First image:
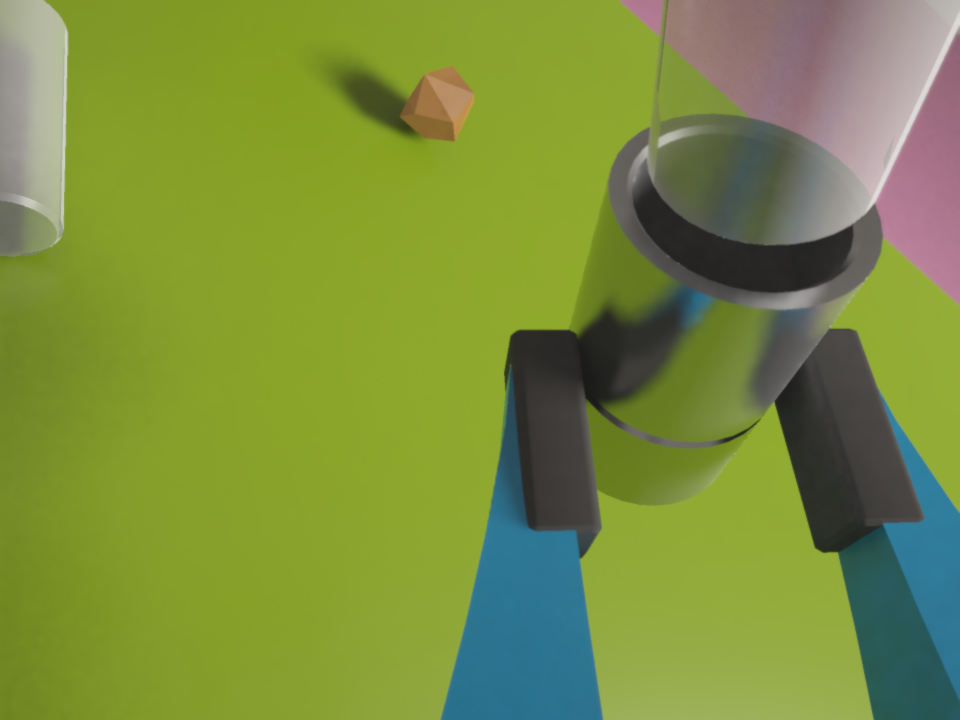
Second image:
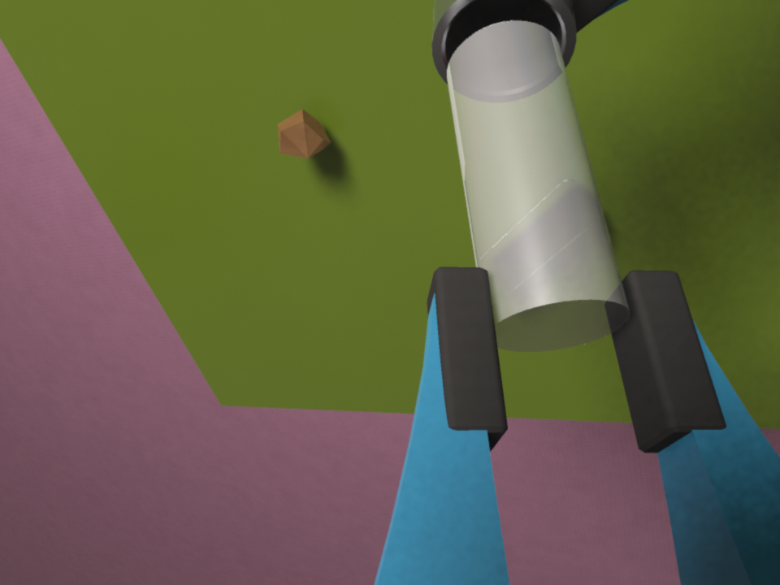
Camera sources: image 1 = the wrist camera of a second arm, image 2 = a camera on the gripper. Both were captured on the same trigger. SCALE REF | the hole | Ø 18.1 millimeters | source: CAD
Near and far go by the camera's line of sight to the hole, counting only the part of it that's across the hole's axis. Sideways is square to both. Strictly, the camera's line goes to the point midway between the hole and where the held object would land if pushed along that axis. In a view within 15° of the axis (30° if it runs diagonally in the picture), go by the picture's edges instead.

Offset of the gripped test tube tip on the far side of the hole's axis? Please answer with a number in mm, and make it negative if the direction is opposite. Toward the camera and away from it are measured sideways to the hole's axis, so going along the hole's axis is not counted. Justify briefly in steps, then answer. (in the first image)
The first image: tip at [759, 168], hole at [744, 201]
The second image: tip at [501, 62], hole at [502, 47]
Let g be the gap along the axis, d the offset away from the first image's camera, and s the offset to the right in the first image
s ≈ 0.0 mm
In the first image it looks 2.7 mm out along the axis: 0.77 g + 0.64 d = 2.7
In the second image it looks -0.2 mm across the axis (right is positive): -0.99 d - 0.12 s = -0.2
Solving: g = 3.3 mm, d = 0.2 mm
=> +0.2

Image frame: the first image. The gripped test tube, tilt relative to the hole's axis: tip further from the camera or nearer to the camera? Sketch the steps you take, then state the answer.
Tip at [759, 168]
10 mm back along its center line: [790, 55]
If it were straight, that would be at [815, 52]
The difference has a component of 9.0 px nearer to the camera
At about 8.45 px/mm, that's 9.0 / 8.45 = 1.1 mm
Its back end leans asin(1.1 / 10) = 6° that way, so its tip points further from the camera
=> further
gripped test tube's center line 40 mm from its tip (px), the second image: [551, 299]
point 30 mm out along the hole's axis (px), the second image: [509, 198]
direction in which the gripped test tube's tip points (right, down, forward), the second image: [-0.08, -0.91, 0.42]
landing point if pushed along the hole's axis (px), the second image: [501, 48]
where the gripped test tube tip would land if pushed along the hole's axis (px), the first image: [744, 199]

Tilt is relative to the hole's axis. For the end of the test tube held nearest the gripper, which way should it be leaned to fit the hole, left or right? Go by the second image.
left

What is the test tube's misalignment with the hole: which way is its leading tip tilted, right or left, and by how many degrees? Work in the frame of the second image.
Left, 7 degrees
